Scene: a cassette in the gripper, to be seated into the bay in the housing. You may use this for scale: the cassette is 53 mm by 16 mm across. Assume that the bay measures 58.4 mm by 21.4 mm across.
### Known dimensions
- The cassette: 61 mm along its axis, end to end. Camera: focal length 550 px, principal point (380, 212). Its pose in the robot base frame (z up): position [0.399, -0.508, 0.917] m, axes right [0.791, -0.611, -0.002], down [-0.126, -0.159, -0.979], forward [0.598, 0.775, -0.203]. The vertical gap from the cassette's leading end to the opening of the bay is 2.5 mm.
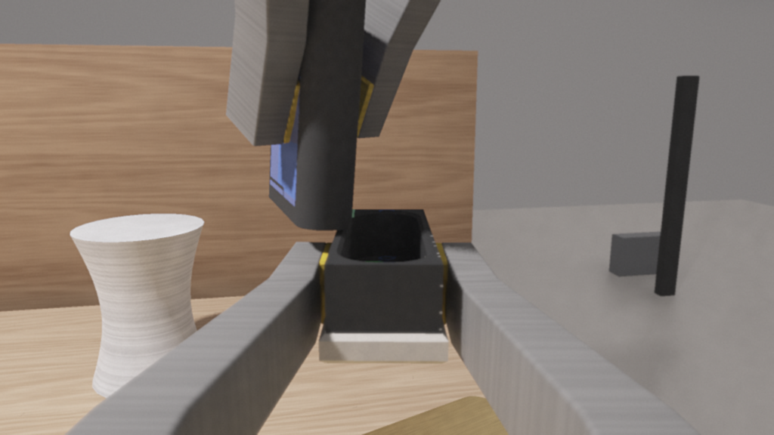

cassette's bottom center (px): (306, 209)
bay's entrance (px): (383, 231)
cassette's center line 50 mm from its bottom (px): (313, 44)
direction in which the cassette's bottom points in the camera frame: [-0.07, 0.98, 0.20]
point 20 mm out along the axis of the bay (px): (384, 160)
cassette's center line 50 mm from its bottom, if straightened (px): (301, 44)
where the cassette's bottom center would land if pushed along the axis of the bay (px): (306, 217)
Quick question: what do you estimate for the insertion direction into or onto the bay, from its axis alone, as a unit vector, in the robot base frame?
[0.00, 0.00, -1.00]
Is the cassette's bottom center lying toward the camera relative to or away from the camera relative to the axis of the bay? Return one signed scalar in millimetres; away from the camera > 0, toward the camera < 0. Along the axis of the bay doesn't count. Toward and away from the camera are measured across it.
19.8
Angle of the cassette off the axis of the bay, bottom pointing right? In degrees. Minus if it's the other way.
-4
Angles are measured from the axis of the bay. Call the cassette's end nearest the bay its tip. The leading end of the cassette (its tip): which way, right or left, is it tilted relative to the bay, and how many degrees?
Left, 4°
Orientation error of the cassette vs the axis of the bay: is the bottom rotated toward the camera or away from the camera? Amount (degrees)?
0°
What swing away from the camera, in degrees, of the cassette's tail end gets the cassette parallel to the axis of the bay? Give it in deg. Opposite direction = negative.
0
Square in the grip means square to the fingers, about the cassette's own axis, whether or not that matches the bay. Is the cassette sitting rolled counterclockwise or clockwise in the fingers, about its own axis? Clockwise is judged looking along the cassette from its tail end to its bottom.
clockwise
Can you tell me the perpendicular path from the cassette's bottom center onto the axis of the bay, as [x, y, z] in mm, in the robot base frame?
[8.2, -29.2, -0.1]
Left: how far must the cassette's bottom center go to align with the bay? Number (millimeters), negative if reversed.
-23.0
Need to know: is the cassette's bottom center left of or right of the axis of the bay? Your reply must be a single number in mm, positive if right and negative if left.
-23.0
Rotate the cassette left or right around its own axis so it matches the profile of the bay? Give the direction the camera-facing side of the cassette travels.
left
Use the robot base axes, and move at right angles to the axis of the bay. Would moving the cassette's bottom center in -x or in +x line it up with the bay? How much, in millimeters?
+x, 8.2 mm
